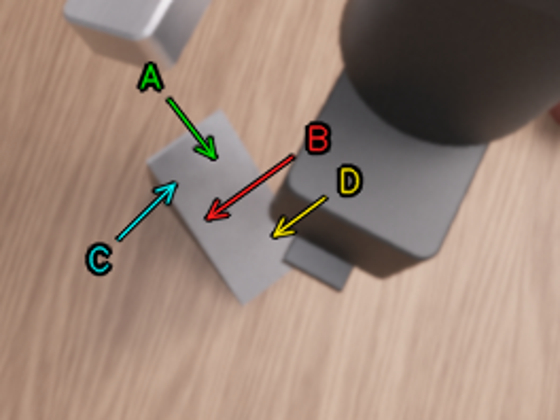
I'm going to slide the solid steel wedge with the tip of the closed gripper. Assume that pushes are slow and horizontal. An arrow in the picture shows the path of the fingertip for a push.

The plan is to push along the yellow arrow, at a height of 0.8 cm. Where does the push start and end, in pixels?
From (324, 198) to (274, 235)

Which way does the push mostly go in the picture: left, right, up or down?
left

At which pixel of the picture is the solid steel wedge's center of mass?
(216, 195)

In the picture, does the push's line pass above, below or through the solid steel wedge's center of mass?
Below it

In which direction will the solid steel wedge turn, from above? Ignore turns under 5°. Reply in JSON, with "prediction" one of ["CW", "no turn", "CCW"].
{"prediction": "CW"}
